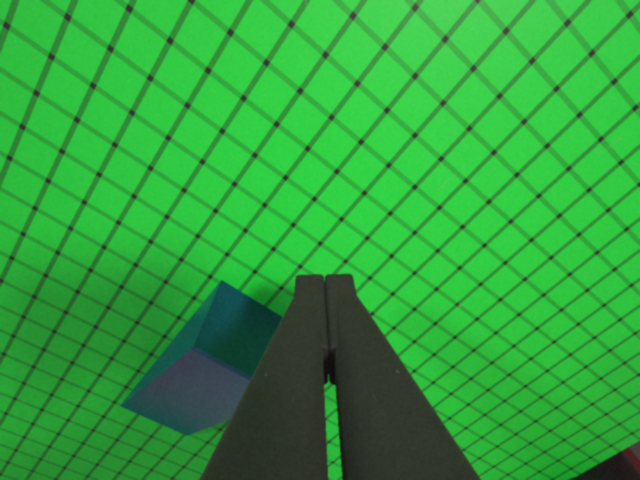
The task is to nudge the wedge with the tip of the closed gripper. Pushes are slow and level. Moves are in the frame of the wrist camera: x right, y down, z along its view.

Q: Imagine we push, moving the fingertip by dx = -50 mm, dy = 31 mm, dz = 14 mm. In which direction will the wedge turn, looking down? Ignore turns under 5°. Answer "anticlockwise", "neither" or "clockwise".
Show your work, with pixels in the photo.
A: The push goes from (324, 290) to (190, 367).
In the photo, it goes mostly left.
The center of mass is at (210, 369). Projected to the push's height, it's at (195, 413).
The push's line passes above the center of mass.
Pushing left, above the center of mass, turns it counterclockwise.
Answer: anticlockwise
